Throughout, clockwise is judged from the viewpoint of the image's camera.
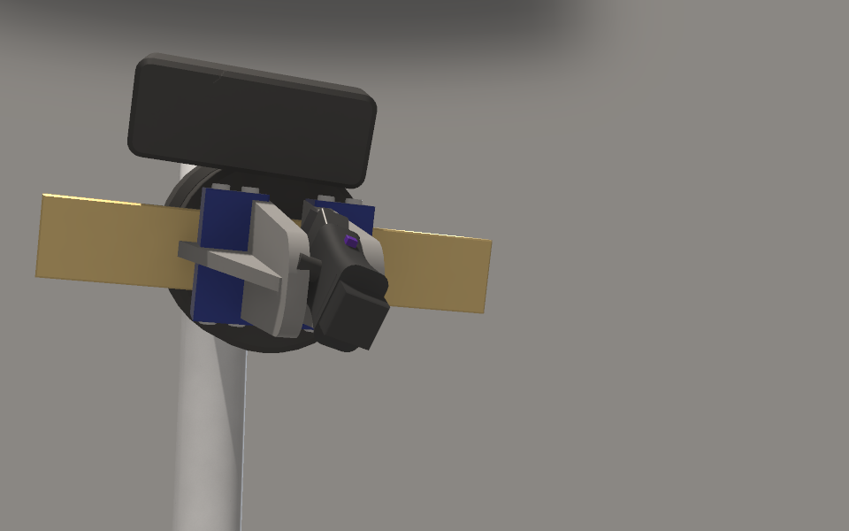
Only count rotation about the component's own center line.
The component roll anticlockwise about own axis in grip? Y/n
no
